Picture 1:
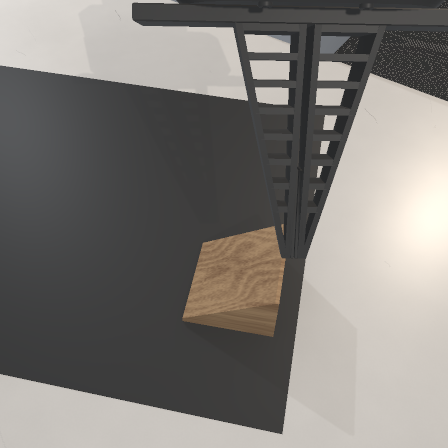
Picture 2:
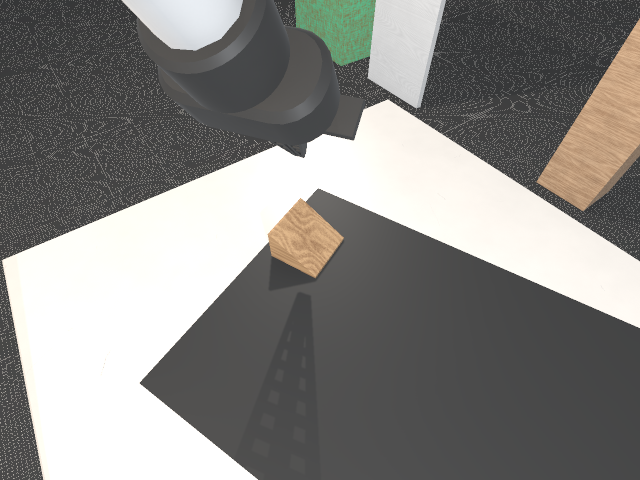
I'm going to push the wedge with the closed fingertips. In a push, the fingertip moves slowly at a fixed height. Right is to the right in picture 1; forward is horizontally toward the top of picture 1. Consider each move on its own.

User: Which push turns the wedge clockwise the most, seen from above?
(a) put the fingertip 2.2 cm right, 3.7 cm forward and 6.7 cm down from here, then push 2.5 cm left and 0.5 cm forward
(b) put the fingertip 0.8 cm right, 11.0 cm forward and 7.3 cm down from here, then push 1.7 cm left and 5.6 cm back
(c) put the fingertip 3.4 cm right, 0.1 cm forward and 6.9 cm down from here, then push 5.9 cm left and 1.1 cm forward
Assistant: (c)

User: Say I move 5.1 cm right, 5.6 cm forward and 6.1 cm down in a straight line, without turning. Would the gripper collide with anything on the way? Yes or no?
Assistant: No

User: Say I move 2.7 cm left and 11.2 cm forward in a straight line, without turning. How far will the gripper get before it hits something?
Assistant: All the way

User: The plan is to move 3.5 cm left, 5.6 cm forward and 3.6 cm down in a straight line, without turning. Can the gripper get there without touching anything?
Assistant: Yes.
